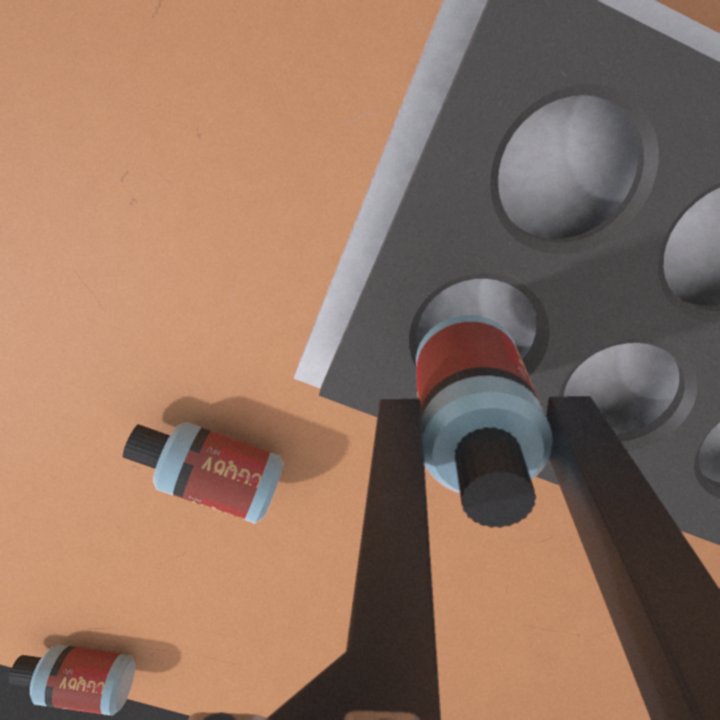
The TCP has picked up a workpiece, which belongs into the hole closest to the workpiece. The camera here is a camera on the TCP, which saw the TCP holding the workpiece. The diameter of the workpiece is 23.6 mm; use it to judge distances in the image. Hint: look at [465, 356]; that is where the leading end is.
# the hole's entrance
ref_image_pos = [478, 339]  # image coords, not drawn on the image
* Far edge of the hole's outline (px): [491, 390]
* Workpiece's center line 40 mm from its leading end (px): [489, 462]
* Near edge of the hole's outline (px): [464, 284]
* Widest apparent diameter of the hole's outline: 125 px
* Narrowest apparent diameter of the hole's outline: 108 px
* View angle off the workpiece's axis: 28 degrees
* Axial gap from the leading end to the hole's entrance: 3.5 mm
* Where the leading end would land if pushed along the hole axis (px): [463, 350]
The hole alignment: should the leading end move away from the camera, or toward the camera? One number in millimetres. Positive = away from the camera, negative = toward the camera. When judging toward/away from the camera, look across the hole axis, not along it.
-1.8
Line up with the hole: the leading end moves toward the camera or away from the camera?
Toward
